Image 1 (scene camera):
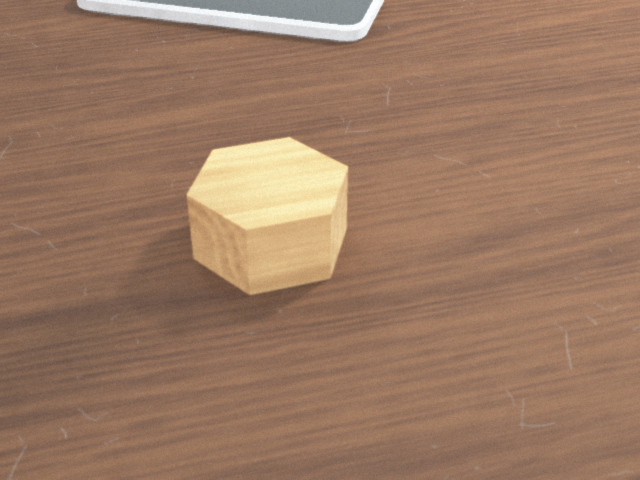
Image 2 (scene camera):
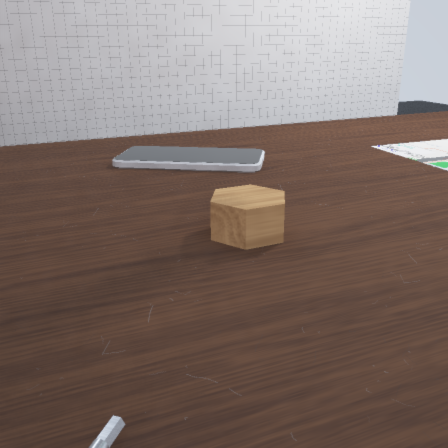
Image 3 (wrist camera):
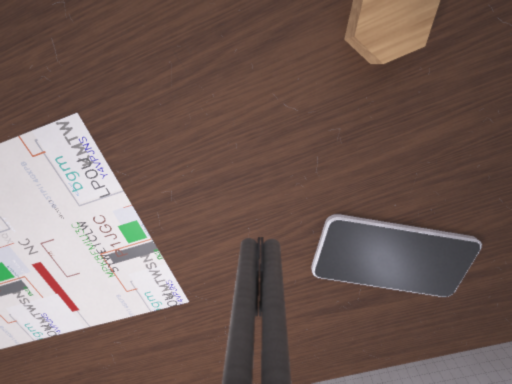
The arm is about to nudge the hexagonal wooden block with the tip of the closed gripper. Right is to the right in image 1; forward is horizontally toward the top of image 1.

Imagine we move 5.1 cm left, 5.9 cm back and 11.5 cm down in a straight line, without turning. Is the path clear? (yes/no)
yes
